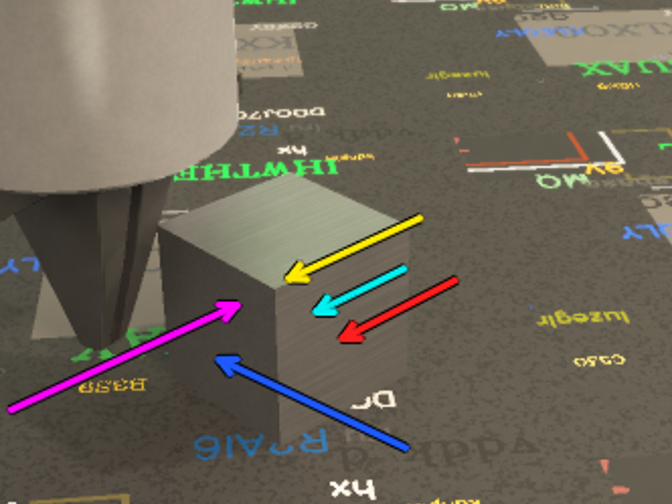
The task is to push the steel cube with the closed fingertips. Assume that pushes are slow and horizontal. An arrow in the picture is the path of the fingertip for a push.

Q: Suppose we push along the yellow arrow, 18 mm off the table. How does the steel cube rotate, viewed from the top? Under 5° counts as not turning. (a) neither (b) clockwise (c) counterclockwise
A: c
